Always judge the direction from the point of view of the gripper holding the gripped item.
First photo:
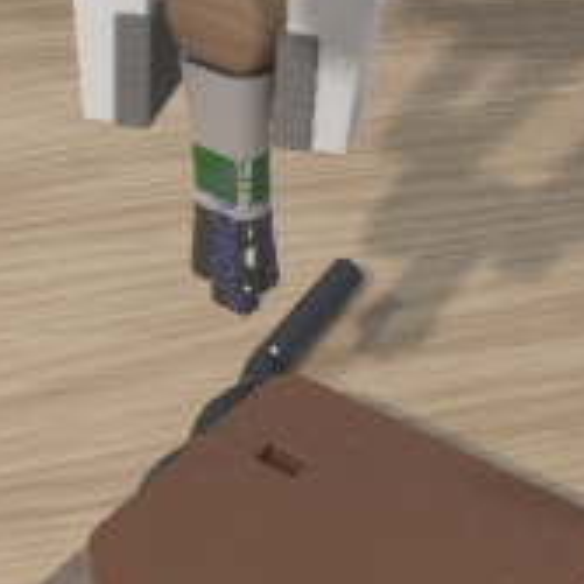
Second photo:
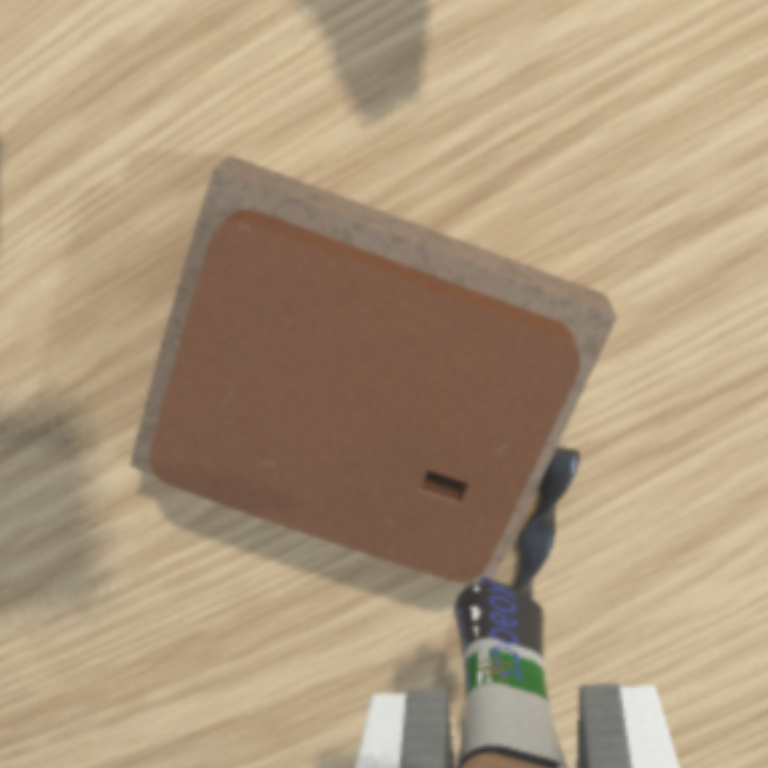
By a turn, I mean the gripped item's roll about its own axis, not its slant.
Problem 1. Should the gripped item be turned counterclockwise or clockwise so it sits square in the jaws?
counterclockwise

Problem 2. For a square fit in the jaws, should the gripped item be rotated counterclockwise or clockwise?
counterclockwise
